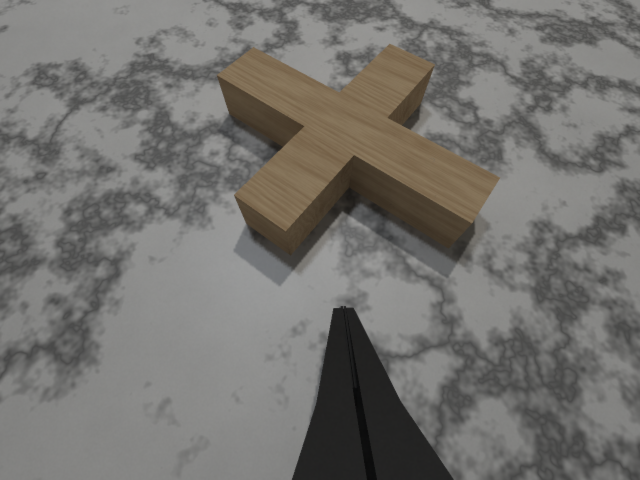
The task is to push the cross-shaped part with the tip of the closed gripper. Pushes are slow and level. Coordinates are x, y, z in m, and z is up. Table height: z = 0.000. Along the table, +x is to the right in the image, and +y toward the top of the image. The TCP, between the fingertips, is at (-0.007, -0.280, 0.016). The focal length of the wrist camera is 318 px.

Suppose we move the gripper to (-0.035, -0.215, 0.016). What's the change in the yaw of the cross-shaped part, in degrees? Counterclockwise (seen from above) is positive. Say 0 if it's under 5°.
-22

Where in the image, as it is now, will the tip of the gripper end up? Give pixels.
(278, 173)

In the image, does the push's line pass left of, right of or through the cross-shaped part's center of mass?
Left of it
